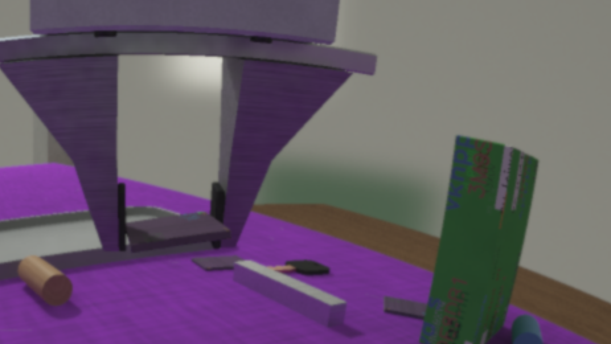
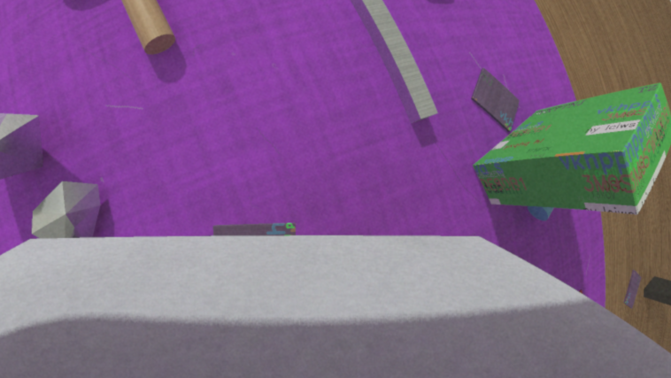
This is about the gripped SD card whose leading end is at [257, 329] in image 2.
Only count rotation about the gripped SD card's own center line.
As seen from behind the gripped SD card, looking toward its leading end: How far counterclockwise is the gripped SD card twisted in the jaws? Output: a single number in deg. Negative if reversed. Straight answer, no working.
-7.0
